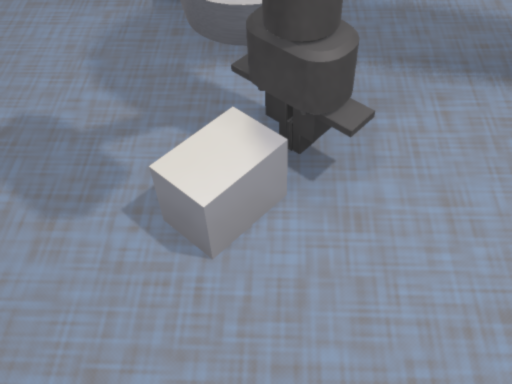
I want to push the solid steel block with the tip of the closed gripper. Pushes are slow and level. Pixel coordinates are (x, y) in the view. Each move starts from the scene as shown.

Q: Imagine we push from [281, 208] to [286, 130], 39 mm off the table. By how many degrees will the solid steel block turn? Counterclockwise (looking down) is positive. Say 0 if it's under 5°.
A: 27

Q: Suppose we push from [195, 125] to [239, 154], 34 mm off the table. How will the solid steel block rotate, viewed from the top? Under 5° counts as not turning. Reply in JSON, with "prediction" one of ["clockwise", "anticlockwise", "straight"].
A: {"prediction": "clockwise"}

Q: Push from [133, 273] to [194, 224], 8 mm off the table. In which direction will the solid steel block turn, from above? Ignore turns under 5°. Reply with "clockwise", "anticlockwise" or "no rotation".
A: no rotation
